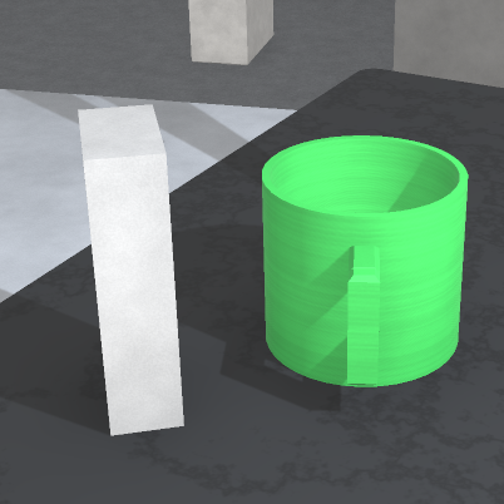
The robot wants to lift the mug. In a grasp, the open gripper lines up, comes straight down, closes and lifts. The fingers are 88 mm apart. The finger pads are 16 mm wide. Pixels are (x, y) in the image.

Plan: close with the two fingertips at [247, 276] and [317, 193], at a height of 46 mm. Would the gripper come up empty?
Yes
